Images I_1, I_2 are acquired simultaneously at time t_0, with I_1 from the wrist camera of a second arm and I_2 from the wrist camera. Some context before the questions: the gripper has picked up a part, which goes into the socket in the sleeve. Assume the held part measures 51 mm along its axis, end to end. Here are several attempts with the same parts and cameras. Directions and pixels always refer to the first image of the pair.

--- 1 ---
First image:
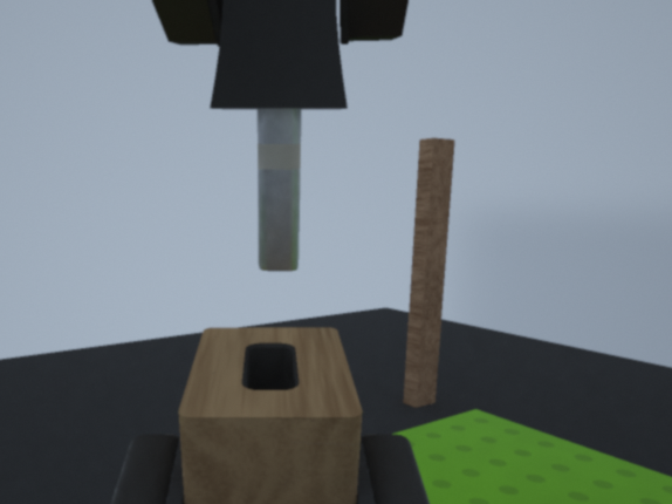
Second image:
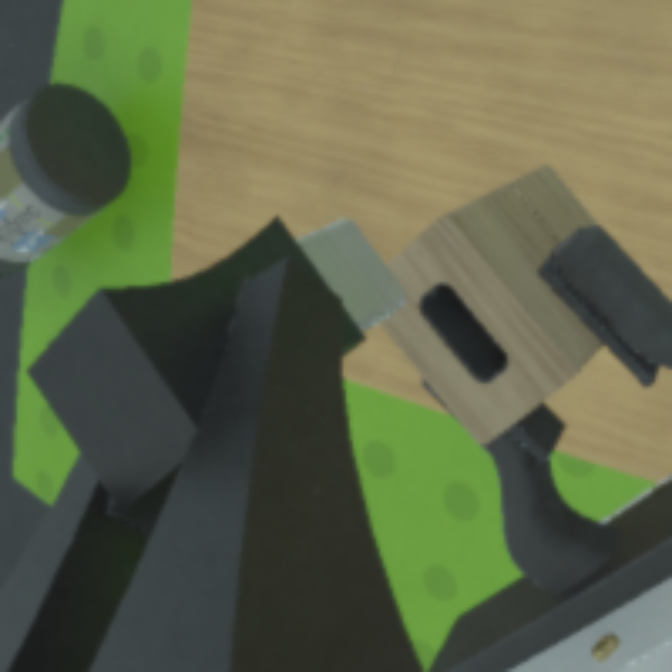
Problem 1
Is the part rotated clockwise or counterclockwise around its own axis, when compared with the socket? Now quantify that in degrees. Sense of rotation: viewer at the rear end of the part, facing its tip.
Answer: 3° clockwise

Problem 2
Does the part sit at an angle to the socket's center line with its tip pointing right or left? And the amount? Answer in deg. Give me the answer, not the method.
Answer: 0°

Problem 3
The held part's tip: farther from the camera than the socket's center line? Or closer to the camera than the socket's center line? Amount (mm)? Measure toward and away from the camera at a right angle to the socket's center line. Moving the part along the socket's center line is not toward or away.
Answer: 14.9 mm farther

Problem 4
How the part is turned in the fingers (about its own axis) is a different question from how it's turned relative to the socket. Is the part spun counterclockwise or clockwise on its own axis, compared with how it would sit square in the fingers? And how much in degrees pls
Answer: 9° counterclockwise

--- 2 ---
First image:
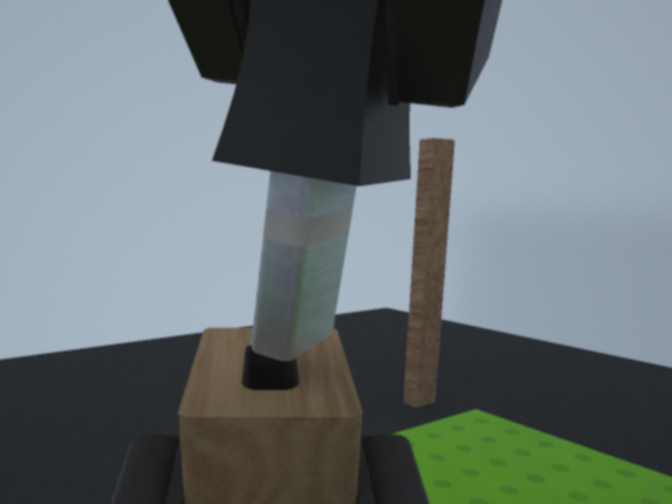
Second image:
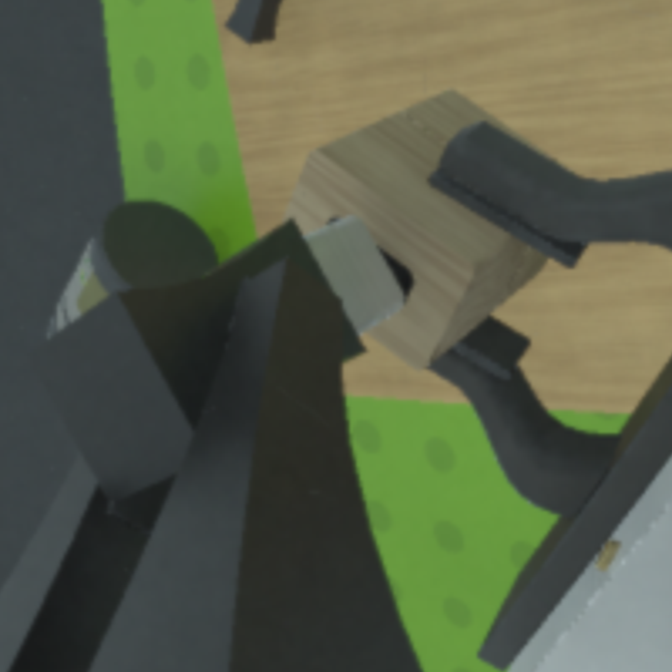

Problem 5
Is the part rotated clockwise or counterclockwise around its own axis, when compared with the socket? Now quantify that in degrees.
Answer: 28° clockwise

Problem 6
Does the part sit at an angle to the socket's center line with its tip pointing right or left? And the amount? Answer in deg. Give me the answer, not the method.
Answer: 7° left

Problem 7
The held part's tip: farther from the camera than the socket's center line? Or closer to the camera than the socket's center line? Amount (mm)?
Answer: 2.2 mm closer

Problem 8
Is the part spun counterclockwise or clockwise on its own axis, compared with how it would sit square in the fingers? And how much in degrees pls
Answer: 0°
